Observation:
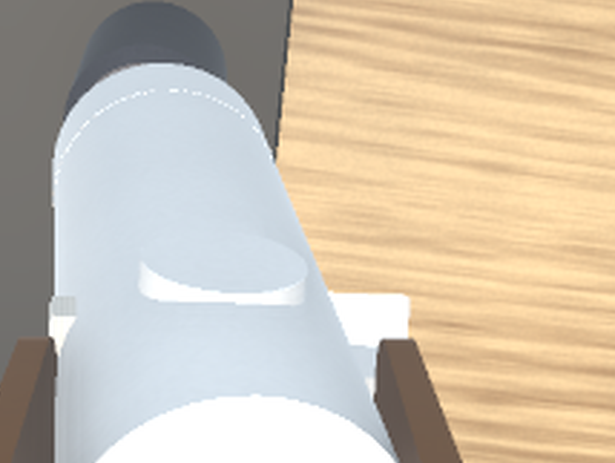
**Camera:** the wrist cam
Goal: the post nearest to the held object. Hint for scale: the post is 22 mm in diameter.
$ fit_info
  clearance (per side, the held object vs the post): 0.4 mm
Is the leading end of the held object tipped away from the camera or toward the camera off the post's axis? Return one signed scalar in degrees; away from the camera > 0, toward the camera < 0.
-1
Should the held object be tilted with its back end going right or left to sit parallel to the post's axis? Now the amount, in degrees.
Left, 6°
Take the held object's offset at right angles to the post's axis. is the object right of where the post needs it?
yes
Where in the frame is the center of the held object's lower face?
(161, 168)
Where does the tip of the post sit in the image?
(144, 130)
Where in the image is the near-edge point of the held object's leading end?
(176, 63)
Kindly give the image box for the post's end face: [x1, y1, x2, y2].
[77, 63, 212, 195]
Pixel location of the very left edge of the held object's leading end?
(54, 155)
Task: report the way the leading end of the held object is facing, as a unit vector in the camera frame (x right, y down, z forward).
[-0.10, -0.44, 0.89]
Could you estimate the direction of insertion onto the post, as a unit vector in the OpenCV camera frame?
[0.00, -0.42, 0.91]
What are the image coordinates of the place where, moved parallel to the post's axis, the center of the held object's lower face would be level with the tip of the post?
(165, 130)
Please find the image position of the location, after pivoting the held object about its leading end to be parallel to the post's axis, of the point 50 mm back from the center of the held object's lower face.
(141, 328)
